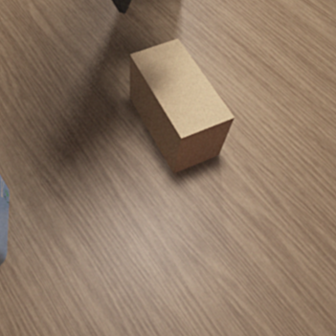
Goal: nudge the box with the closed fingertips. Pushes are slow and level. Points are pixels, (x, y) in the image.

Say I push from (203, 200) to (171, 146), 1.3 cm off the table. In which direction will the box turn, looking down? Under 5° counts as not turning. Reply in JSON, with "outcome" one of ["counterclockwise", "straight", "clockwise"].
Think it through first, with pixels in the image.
In the image, it goes mostly up.
The center of mass is at (175, 105). Projected to the push's height, it's at (173, 118).
The push's line passes left of the center of mass.
Pushing up, left of the center of mass, turns it clockwise.
Answer: {"outcome": "clockwise"}
